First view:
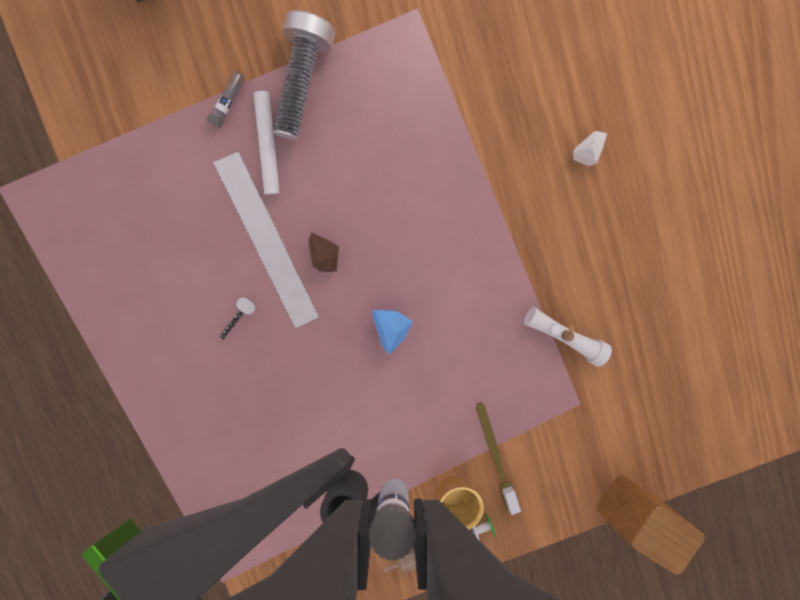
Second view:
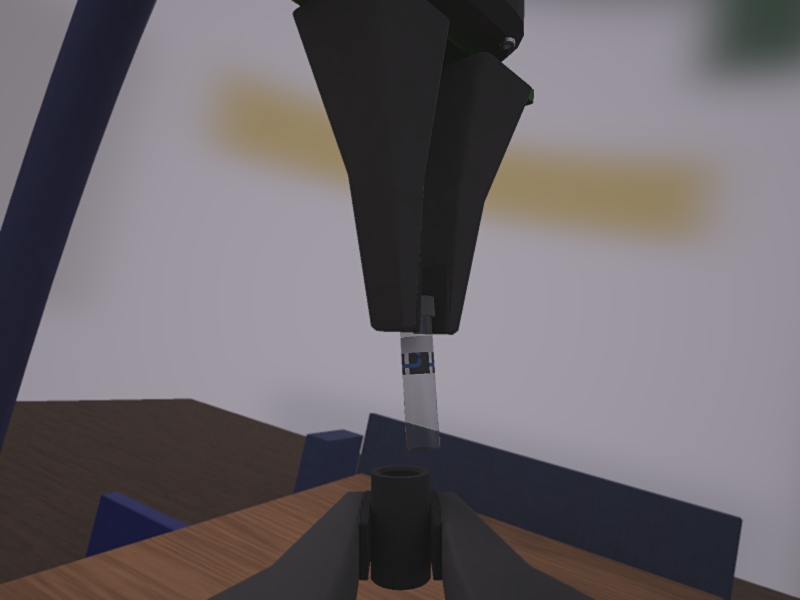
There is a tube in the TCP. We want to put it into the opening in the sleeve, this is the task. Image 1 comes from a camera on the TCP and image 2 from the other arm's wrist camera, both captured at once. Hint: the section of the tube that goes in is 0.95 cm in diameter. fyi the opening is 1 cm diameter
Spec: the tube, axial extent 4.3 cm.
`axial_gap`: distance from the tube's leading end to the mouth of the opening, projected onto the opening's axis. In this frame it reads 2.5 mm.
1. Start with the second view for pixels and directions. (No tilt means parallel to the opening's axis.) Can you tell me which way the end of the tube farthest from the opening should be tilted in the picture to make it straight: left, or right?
Right
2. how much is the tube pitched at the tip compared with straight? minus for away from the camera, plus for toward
+2°
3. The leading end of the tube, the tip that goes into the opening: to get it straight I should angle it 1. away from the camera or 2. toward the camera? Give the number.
1
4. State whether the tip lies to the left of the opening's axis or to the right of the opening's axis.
Right
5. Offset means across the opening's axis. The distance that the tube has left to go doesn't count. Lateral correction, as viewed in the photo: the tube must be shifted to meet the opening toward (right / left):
Left
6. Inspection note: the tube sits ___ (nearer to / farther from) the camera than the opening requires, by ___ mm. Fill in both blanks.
Farther from, 18 mm
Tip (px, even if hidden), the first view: (394, 493)
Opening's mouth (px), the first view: (342, 511)
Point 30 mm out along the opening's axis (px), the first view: (330, 549)
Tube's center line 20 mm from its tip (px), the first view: (393, 509)
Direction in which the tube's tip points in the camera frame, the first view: [0.00, 0.14, 0.99]
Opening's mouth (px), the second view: (400, 471)
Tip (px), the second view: (423, 449)
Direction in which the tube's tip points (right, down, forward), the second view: [0.06, 0.99, -0.15]
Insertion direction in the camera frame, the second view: [0.00, 0.99, -0.11]
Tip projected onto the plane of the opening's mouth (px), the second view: (423, 457)
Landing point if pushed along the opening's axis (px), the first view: (394, 490)
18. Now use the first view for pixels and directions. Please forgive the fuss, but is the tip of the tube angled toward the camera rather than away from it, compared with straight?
No
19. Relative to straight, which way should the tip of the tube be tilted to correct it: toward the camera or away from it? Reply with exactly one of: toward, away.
toward
